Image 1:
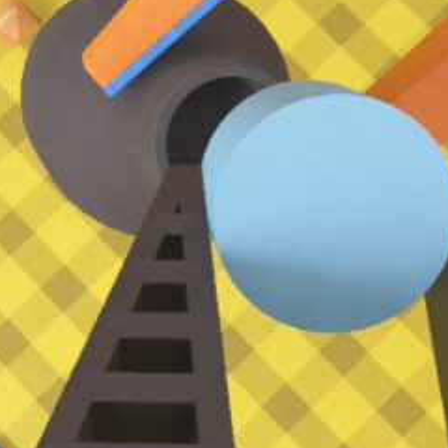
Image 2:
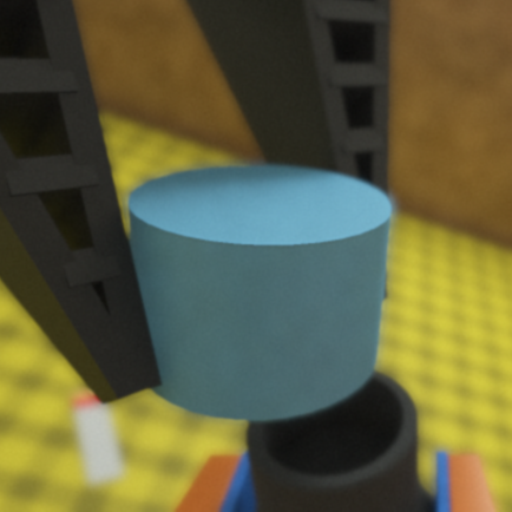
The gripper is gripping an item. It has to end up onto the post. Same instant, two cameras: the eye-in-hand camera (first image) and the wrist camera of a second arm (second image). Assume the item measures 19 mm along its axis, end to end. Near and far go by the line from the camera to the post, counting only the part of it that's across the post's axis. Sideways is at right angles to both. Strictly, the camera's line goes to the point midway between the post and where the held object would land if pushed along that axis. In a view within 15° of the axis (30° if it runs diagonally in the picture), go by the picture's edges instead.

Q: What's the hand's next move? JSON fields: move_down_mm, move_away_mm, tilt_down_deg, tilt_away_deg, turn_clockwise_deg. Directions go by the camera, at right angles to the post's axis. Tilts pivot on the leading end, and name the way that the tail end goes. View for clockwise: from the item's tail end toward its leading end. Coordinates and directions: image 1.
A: {"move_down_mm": -0.6, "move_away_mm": -7.2, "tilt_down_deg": -5, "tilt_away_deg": 8, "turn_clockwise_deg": 0}
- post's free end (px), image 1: (230, 142)
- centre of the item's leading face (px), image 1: (304, 184)
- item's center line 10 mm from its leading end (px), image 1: (319, 200)
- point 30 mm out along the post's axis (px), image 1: (306, 179)
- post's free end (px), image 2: (333, 418)
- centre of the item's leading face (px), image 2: (263, 349)
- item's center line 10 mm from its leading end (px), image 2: (265, 270)
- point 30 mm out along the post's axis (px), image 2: (314, 207)
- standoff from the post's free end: 12.7 mm
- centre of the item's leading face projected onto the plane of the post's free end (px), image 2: (275, 429)
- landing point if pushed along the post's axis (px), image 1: (272, 168)
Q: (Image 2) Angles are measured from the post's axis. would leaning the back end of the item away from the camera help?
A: no
